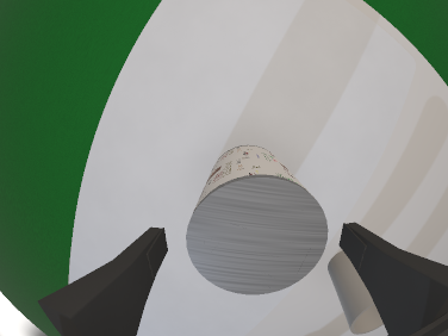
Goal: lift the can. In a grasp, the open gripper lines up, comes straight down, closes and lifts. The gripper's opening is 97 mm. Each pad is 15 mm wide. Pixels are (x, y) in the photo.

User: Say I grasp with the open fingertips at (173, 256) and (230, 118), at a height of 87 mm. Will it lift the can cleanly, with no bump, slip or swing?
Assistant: No.
